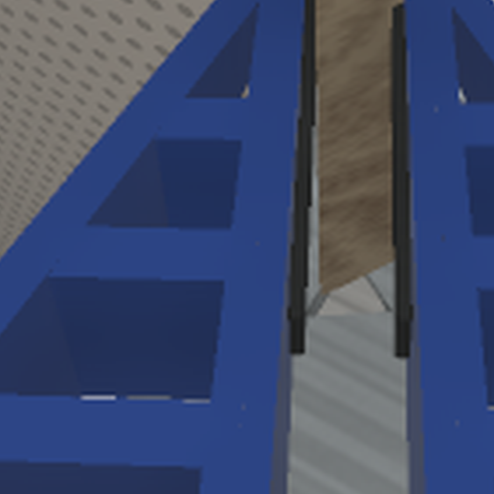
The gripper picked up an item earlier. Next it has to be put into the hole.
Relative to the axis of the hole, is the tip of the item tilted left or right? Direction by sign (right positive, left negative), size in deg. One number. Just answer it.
-10.1
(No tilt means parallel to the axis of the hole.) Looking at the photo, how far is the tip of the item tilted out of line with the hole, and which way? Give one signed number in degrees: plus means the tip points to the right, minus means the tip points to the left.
-10.1°
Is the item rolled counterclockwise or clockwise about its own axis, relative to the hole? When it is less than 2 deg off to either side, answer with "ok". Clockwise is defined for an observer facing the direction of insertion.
Counterclockwise
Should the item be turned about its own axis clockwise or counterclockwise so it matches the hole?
Clockwise
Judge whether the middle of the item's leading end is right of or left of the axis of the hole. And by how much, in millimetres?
Right, 0.8 mm
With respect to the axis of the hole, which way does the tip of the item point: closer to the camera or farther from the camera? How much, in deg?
Closer, 3.9 deg
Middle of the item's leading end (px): (346, 258)
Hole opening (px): (347, 289)
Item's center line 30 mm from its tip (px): (348, 39)
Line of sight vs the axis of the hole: 25.2 deg
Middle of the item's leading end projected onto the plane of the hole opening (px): (353, 280)
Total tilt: 10.8 deg
